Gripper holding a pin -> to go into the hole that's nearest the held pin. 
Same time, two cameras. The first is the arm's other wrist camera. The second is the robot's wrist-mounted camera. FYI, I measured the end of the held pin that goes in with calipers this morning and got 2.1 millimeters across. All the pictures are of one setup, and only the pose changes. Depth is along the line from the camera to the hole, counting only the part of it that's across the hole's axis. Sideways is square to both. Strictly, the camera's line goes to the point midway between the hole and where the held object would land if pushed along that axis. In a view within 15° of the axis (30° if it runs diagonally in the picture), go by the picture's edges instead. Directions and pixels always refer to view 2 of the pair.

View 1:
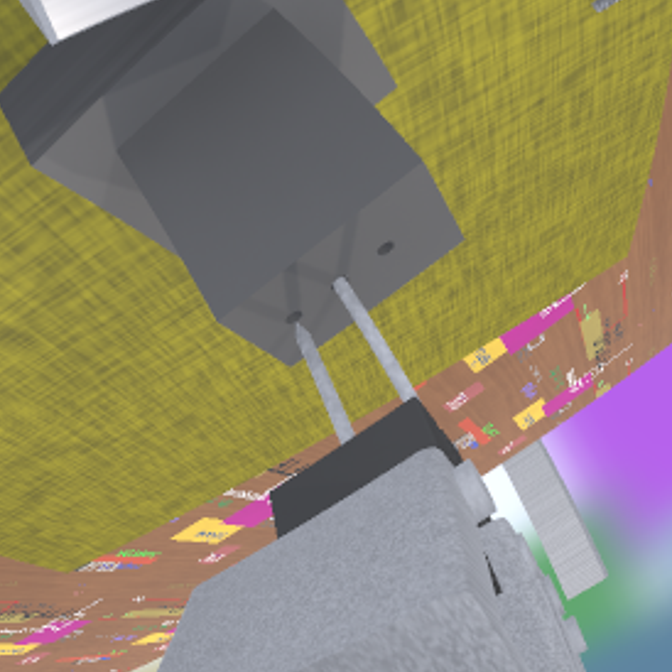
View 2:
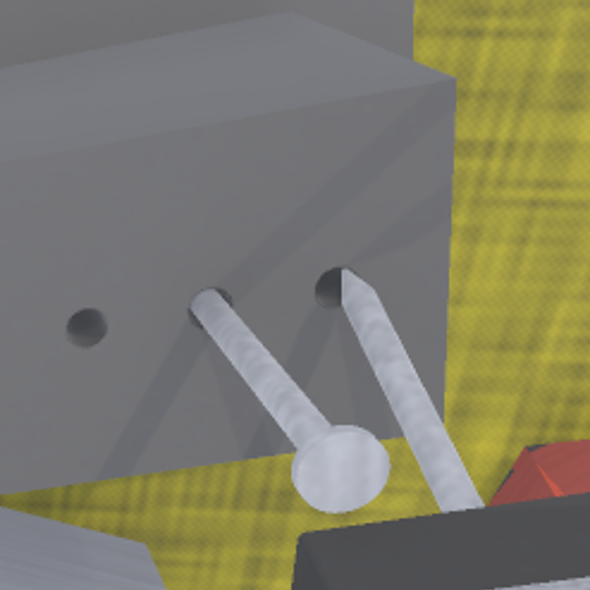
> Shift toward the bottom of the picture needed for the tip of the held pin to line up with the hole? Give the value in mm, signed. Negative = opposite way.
1.3

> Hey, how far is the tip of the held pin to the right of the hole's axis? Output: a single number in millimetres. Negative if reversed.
0.1

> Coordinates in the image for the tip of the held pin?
[344, 270]

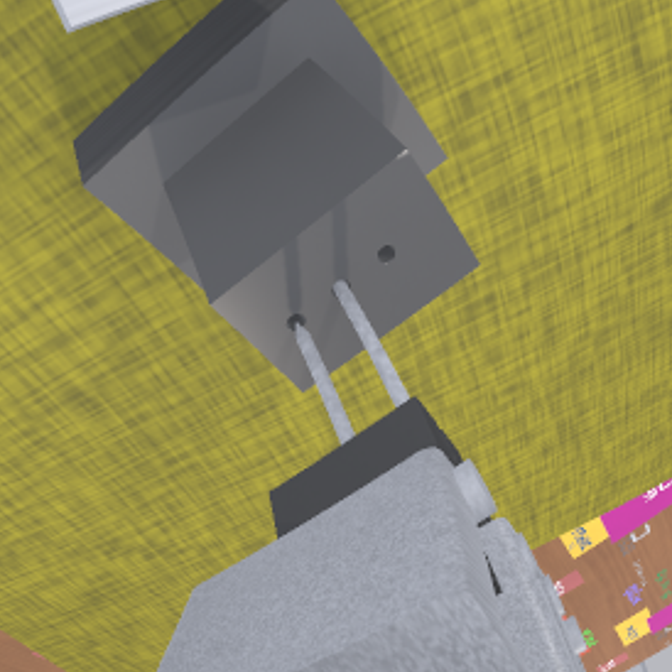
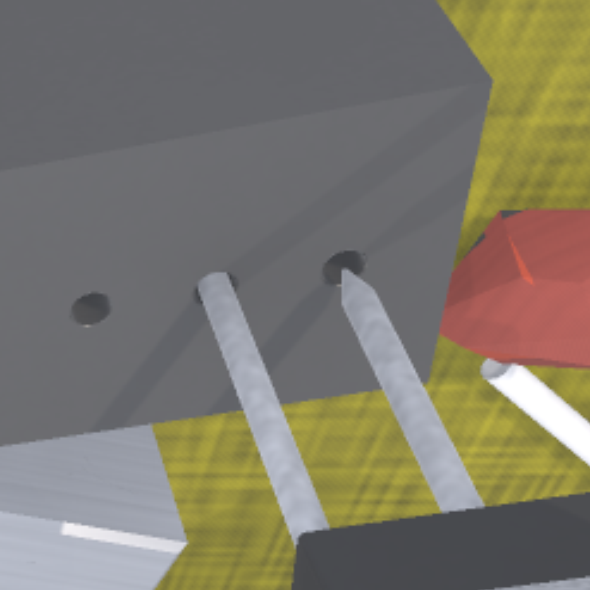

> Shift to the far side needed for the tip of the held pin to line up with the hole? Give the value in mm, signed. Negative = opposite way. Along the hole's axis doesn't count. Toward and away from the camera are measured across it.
0.0

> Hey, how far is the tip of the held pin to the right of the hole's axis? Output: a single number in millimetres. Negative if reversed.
0.0

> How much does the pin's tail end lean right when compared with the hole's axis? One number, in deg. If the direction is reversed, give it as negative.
0

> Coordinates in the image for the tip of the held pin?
[344, 270]

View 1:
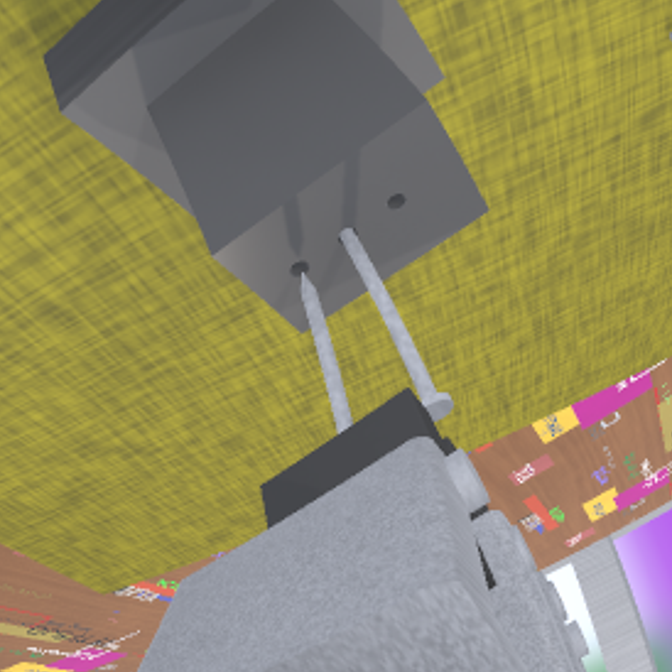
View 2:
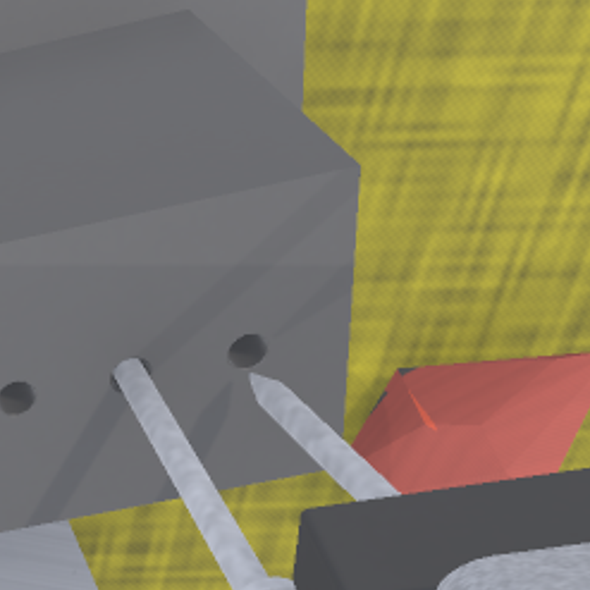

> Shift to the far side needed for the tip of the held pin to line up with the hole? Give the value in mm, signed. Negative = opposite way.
-0.6

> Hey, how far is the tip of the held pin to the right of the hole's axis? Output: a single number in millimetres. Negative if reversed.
-0.7

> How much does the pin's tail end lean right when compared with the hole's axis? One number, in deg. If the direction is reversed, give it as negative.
6

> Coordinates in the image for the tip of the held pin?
[250, 374]

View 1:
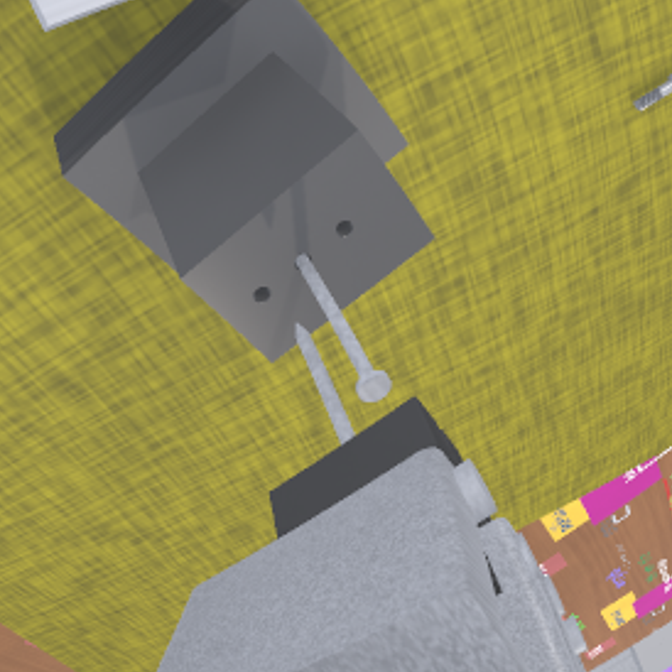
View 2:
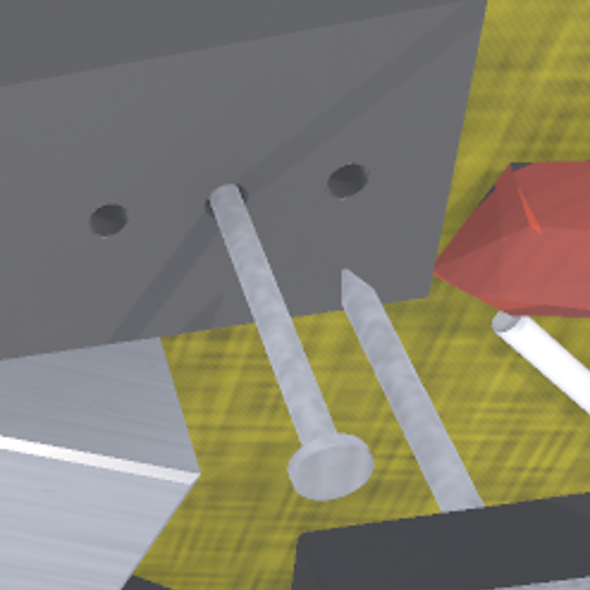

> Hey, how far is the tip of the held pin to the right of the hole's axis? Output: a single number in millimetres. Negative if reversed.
-2.5

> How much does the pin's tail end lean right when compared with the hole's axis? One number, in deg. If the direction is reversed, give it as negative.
1

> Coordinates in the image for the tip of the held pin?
[344, 270]
